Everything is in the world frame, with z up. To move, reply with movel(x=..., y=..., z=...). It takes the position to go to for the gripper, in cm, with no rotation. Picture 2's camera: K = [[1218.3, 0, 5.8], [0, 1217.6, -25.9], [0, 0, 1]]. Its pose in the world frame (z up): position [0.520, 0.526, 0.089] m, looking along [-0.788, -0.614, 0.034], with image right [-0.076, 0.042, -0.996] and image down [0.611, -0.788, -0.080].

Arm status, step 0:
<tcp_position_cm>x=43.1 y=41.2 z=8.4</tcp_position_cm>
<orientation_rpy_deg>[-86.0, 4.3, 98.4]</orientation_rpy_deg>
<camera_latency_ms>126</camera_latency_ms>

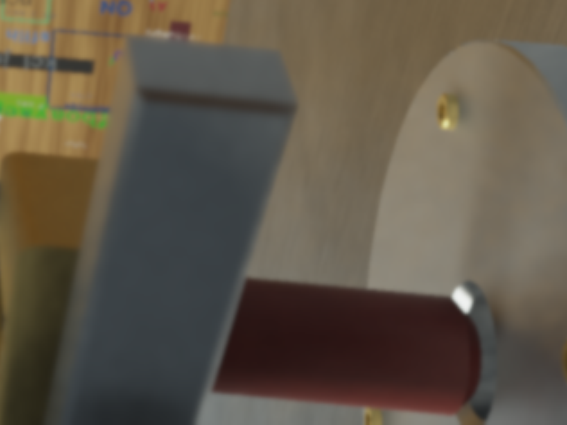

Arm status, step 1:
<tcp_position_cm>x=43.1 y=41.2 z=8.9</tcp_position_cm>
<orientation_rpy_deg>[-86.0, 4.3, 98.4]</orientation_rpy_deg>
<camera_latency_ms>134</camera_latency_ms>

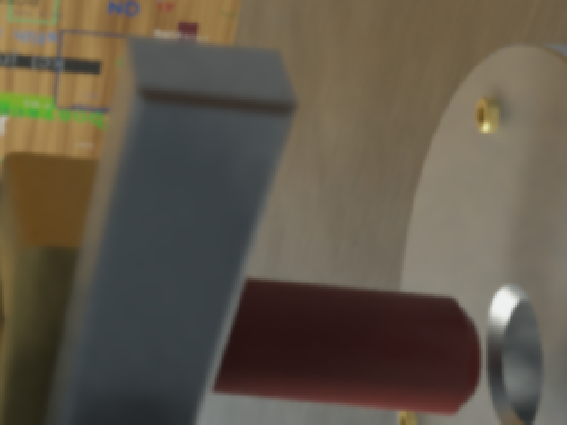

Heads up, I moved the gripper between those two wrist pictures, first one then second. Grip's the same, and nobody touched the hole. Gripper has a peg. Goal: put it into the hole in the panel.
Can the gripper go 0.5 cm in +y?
movel(x=43.1, y=41.7, z=8.9)
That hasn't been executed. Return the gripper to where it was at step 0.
movel(x=43.1, y=41.2, z=8.4)
